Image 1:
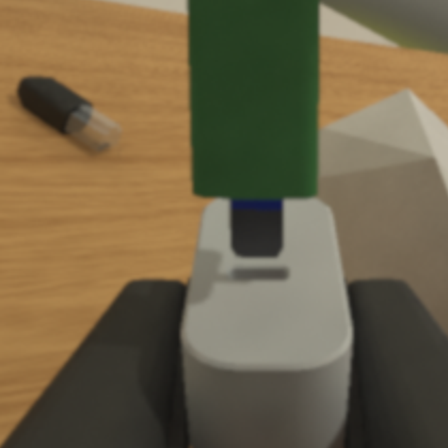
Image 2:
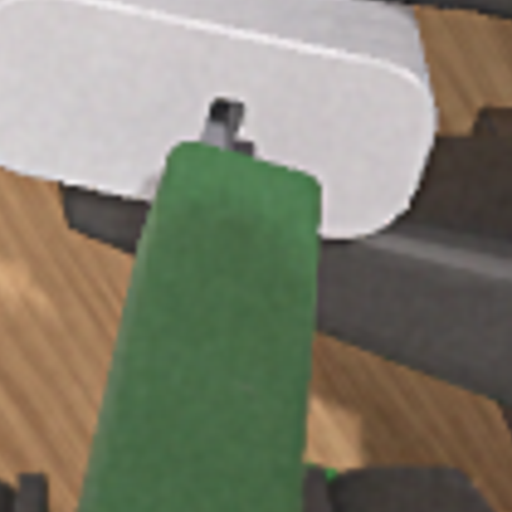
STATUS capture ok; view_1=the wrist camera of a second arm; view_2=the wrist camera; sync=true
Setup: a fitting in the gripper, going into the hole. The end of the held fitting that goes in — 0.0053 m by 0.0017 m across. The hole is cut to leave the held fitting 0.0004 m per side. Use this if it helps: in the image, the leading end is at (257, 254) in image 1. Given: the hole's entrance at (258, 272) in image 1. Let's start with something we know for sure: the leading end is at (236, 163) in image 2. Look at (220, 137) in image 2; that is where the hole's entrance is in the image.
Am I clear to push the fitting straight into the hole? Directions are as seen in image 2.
No. Tilt the fitting's tail end 5° right, pivoting on its leading end. Turn it 2° counterclockwise, as seen from its tail end. Shift the fitting 1 mm left. Then guide it straight in.
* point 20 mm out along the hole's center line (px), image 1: (257, 92)
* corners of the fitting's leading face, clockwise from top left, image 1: (236, 251), (278, 252), (277, 258), (235, 257)
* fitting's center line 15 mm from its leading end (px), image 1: (256, 112)
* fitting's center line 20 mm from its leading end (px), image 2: (211, 330)
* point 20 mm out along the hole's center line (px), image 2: (219, 302)
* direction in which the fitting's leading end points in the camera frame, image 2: [0.11, -0.34, 0.93]
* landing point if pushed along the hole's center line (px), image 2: (236, 142)
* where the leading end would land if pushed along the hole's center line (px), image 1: (257, 279)
